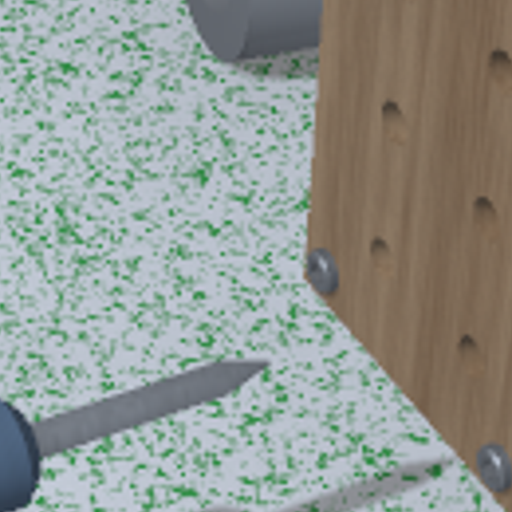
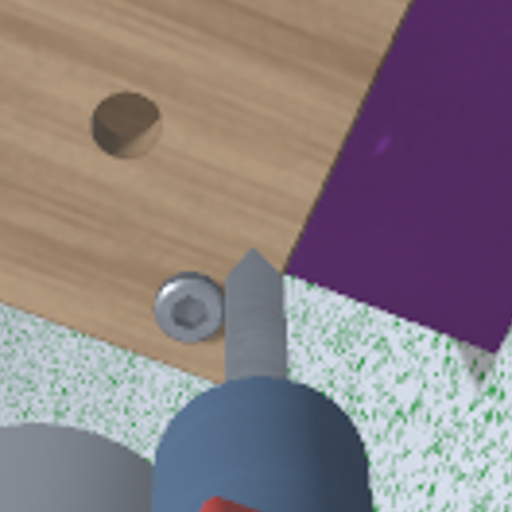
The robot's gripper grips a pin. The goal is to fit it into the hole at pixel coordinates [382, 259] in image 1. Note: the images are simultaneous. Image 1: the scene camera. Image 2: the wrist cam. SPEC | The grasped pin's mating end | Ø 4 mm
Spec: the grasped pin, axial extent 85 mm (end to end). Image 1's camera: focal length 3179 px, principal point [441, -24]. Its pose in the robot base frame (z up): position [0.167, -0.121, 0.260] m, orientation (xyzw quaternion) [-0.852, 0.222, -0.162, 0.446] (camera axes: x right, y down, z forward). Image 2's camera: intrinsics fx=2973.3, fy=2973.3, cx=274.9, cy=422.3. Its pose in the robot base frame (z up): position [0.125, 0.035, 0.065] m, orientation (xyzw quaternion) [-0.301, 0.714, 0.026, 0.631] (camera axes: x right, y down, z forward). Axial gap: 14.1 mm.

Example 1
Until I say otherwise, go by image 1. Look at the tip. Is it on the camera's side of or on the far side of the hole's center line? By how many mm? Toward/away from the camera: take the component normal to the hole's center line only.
6.4 mm to the far side

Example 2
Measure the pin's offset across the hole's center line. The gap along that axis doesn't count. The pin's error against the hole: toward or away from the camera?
Away
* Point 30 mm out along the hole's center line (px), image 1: [141, 337]
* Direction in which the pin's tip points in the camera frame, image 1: [0.84, -0.24, 0.49]
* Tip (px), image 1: [268, 362]
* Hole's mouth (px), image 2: [127, 125]
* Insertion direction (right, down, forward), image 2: [-0.02, -0.46, 0.89]

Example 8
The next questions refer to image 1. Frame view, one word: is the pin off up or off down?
down

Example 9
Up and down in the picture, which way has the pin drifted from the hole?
Down
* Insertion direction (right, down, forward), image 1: [0.85, -0.23, 0.47]
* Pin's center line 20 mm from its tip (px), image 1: [107, 417]
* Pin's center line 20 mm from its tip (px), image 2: [257, 383]

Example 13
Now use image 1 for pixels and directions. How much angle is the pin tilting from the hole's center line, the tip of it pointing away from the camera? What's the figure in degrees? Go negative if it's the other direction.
0.7
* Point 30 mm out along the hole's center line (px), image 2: [116, 307]
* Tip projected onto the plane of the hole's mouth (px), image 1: [378, 325]
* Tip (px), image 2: [252, 252]
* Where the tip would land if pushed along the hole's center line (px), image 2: [250, 170]

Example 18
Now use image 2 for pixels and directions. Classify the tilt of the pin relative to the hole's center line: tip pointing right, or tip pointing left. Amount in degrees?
0.0°
